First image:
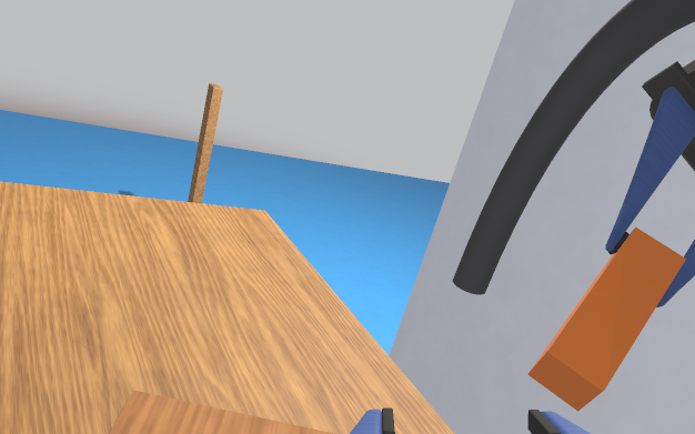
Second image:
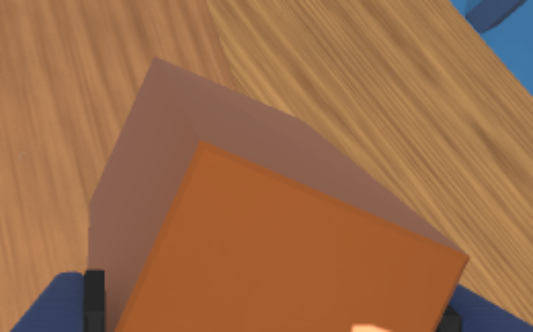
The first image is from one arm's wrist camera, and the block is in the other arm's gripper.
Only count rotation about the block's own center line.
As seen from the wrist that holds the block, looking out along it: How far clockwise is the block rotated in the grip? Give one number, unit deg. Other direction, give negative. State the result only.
23.0
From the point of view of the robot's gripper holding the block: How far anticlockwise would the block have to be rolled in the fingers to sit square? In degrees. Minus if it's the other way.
23.0
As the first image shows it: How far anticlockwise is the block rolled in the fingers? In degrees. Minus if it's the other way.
23.0
